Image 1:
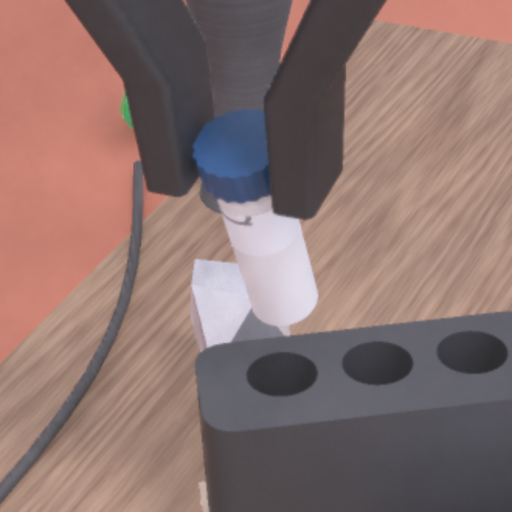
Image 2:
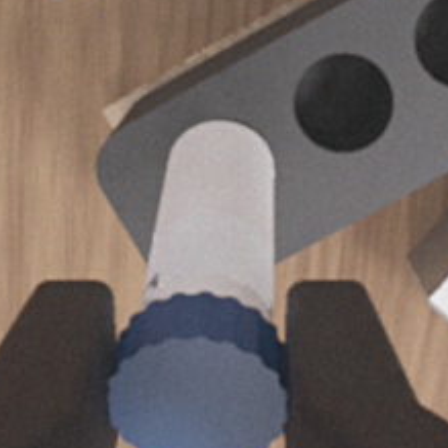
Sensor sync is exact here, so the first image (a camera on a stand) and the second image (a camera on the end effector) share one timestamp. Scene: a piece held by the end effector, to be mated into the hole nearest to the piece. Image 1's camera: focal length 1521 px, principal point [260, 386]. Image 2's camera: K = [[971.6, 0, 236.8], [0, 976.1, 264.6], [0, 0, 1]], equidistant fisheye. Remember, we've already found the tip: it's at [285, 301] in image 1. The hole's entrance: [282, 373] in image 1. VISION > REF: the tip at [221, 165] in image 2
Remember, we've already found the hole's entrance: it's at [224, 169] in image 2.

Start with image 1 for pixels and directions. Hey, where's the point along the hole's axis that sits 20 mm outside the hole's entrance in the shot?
[278, 309]
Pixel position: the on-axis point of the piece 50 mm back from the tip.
[244, 161]
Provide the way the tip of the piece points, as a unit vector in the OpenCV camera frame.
[0.19, 0.57, 0.80]
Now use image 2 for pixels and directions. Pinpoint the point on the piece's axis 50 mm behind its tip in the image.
[200, 374]
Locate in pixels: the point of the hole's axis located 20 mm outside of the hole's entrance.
[222, 195]
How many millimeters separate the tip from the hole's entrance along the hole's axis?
19.2 mm
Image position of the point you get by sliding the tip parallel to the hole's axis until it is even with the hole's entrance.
[223, 143]
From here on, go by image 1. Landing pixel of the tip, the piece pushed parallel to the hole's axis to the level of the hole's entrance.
[288, 363]
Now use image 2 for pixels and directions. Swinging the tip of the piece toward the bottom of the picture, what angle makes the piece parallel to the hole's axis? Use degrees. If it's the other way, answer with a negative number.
17
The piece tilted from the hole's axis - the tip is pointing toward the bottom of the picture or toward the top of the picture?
Up
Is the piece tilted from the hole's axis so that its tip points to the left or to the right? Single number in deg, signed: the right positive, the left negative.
2
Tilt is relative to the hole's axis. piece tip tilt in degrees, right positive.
2
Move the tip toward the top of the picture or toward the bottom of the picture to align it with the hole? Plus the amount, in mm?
Down, 4.7 mm
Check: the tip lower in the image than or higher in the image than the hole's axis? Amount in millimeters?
Higher, 4.7 mm
